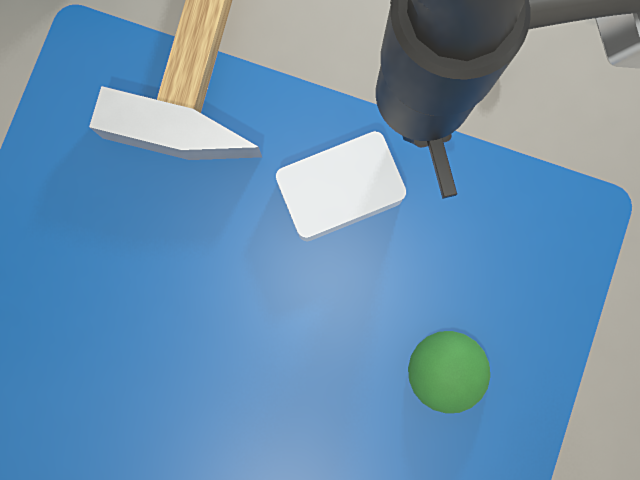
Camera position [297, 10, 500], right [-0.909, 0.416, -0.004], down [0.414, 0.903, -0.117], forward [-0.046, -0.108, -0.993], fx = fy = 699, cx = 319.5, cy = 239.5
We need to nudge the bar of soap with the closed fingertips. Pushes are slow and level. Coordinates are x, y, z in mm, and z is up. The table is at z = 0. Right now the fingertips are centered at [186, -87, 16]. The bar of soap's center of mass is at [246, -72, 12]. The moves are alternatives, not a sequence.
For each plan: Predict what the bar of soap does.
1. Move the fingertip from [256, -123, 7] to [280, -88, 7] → It slides, and turns counterclockwise by about 25° (seen from above).
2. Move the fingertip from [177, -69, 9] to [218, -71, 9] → It slides along with almost no turn.
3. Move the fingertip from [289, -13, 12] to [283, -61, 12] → It slides, and turns clockwise by about 20° (seen from above).
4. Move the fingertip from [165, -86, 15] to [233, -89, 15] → It slides, and turns counterclockwise by about 15° (seen from above).
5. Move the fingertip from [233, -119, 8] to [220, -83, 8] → It slides, and turns clockwise by about 25° (seen from above).
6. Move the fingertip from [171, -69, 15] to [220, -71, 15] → It slides along with almost no turn.
